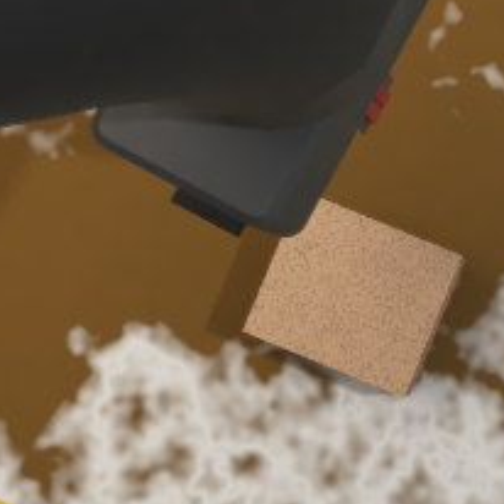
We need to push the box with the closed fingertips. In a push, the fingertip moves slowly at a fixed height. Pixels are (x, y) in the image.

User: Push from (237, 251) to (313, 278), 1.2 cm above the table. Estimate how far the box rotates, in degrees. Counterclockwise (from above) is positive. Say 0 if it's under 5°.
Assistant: 0
